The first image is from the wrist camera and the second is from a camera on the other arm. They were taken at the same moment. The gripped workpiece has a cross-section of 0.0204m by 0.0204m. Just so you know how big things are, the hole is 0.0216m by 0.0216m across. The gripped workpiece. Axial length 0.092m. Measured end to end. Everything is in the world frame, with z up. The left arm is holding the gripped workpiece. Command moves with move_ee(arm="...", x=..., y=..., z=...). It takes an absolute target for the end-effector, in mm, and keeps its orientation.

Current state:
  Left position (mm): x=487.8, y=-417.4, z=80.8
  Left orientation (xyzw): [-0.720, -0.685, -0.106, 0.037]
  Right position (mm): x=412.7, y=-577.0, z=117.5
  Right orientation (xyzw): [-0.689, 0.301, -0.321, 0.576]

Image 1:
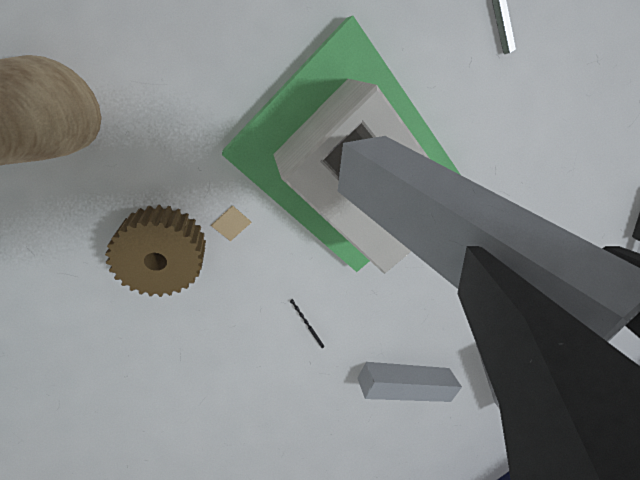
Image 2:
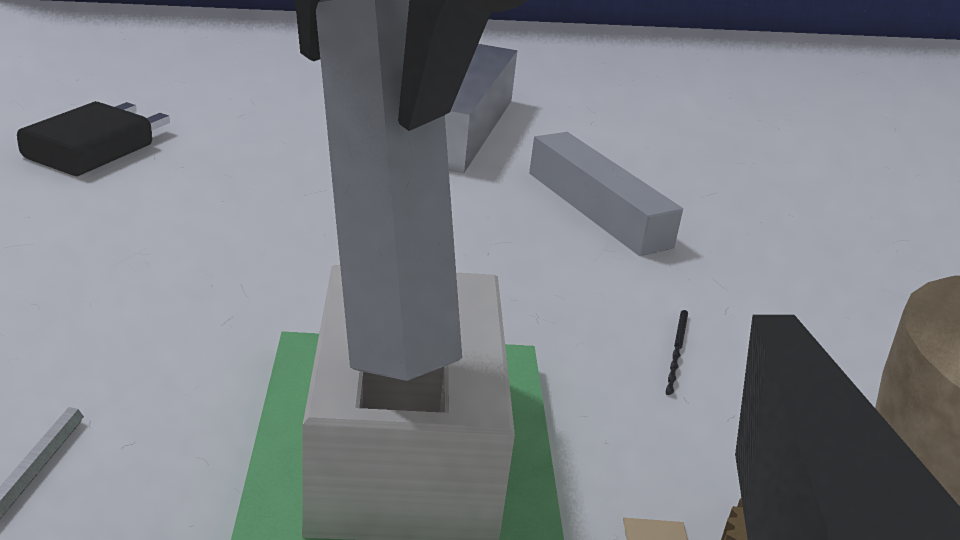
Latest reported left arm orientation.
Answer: [-0.720, -0.685, -0.106, 0.037]
